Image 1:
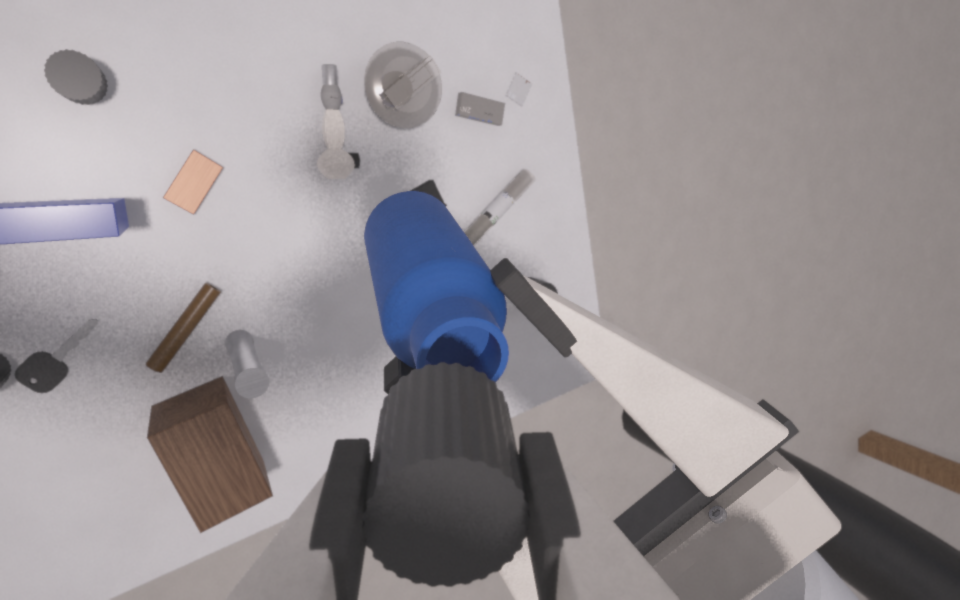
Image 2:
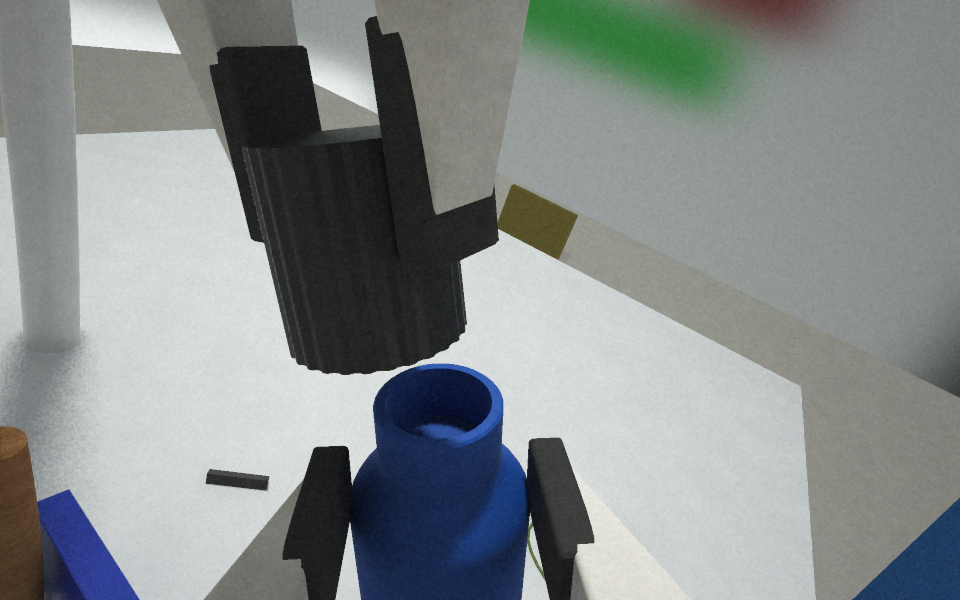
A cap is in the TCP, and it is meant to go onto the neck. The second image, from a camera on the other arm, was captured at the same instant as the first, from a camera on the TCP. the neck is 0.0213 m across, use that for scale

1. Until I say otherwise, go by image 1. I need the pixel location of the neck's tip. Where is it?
(464, 360)

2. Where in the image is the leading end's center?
(445, 419)

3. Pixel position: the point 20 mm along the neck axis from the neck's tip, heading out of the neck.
(486, 413)

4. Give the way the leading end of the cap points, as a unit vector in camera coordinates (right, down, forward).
[-0.07, -0.38, 0.92]

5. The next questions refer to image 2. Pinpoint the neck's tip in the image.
(438, 400)

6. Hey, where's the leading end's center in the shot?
(379, 331)

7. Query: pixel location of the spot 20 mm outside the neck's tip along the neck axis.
(436, 294)

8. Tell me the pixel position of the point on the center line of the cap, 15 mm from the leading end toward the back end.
(363, 236)

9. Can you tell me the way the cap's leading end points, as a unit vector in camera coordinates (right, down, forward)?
[0.09, 0.93, 0.36]

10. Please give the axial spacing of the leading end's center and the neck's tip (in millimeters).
13.2

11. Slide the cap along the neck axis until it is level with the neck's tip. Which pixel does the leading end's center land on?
(385, 399)

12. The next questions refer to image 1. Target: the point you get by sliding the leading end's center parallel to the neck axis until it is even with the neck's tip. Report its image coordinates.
(433, 384)

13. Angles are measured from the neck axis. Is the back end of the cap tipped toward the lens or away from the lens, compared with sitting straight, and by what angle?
Toward the lens, 6°

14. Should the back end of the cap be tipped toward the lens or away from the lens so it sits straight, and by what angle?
Away from the lens, 6°

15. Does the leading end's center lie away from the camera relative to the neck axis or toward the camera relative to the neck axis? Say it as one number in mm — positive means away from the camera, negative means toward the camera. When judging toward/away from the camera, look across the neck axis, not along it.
3.1

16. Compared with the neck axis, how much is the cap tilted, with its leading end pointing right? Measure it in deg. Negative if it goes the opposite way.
9

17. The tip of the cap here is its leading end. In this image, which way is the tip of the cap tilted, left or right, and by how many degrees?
Right, 9 degrees
